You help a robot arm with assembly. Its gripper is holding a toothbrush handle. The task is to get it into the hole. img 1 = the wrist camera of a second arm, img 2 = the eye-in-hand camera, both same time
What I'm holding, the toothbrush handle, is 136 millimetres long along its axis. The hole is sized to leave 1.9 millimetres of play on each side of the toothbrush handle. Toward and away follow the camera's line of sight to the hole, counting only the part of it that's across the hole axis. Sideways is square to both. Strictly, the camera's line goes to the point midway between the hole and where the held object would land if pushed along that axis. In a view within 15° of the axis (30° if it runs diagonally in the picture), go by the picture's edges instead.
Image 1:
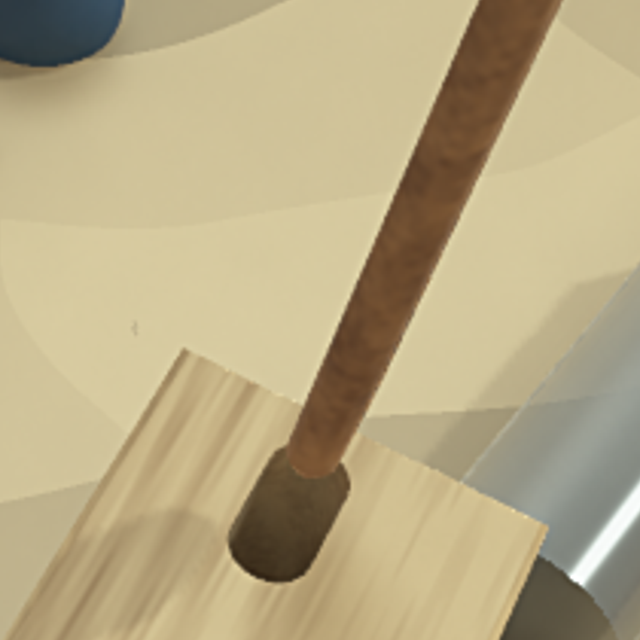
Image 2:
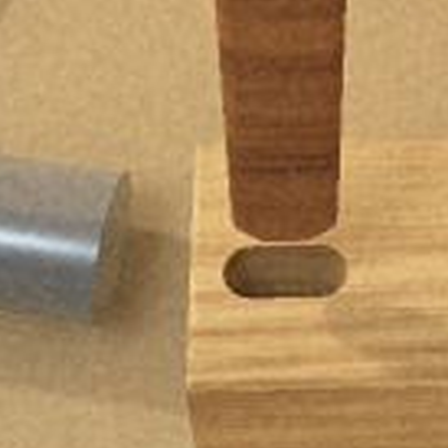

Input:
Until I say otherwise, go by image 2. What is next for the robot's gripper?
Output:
It's lined up and straight, so push it straight in.
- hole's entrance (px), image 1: [289, 511]
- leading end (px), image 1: [320, 445]
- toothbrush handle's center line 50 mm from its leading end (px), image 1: [502, 42]
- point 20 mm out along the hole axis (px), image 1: [346, 385]
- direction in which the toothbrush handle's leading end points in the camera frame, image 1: [-0.16, 0.49, 0.86]
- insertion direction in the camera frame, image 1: [-0.16, 0.49, 0.86]
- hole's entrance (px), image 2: [285, 271]
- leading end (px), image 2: [284, 232]
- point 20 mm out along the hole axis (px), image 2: [284, 197]
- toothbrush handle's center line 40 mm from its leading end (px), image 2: [281, 53]
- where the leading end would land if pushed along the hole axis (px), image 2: [285, 271]
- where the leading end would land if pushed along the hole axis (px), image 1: [289, 511]
